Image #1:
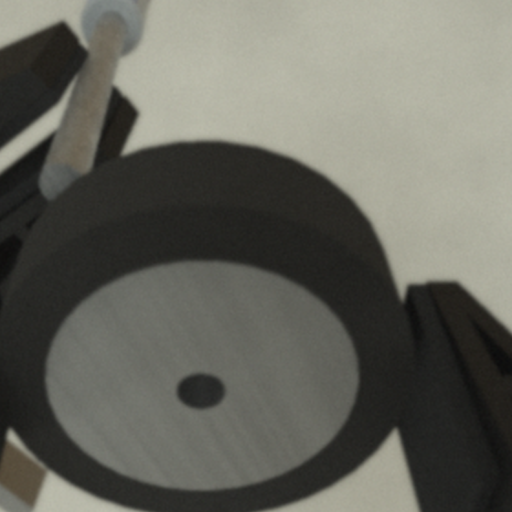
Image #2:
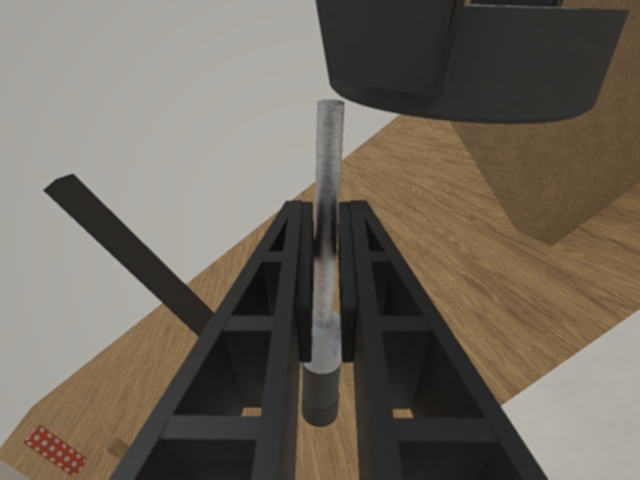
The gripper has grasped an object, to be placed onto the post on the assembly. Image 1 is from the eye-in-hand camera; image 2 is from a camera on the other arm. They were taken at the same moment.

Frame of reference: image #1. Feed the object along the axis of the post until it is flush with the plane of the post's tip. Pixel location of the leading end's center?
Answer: (200, 304)
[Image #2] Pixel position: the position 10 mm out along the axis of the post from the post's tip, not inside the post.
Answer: (333, 27)
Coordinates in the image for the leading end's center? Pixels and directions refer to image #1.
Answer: (200, 312)
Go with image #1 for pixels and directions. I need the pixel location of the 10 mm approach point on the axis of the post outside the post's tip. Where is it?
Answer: (43, 244)
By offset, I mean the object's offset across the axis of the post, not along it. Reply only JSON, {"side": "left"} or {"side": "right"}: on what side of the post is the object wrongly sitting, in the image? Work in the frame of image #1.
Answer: {"side": "right"}
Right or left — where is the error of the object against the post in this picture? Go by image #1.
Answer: Right
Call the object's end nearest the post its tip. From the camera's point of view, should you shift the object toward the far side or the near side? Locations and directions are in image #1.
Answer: The near side
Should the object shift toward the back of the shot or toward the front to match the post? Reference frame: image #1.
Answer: Toward the front
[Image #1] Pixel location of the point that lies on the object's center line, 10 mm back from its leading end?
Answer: (200, 379)
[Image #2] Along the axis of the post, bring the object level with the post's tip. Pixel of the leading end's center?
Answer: (449, 102)
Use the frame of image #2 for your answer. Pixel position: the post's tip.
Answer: (330, 102)
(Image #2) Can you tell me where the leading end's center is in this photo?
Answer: (451, 92)
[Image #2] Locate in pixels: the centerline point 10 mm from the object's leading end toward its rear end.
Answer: (465, 17)
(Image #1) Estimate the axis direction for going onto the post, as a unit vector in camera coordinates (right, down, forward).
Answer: [0.04, -0.67, 0.74]
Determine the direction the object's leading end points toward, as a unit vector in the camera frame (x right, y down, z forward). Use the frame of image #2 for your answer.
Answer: [-0.02, 0.86, 0.51]
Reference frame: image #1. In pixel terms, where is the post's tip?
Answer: (62, 184)
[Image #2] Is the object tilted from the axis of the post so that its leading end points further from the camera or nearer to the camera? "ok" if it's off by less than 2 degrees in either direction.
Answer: ok
